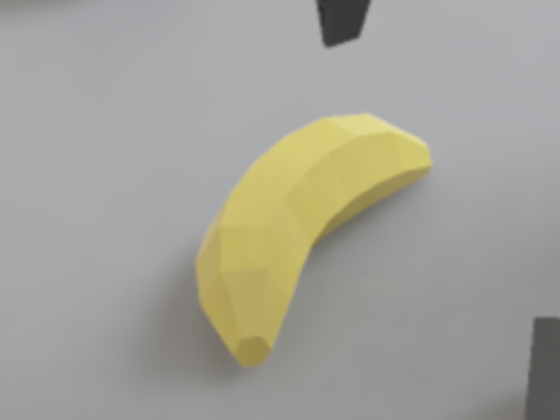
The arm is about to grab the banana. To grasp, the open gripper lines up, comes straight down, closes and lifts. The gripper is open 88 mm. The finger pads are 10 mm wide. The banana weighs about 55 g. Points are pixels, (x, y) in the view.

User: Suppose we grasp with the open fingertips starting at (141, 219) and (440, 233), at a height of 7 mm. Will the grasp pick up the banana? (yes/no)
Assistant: yes
